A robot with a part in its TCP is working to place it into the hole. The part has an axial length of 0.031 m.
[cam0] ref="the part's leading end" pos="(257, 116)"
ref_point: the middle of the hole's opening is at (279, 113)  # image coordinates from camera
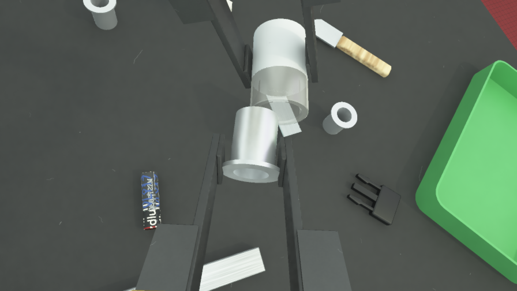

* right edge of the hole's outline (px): (300, 113)
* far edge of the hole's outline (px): (278, 122)
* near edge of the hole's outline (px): (280, 102)
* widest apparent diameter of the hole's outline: 43 px
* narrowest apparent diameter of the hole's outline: 20 px
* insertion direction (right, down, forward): [0.04, -0.93, 0.37]
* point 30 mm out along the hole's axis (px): (278, 169)
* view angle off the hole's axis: 63°
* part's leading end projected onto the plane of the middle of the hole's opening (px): (257, 112)
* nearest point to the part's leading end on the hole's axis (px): (278, 118)
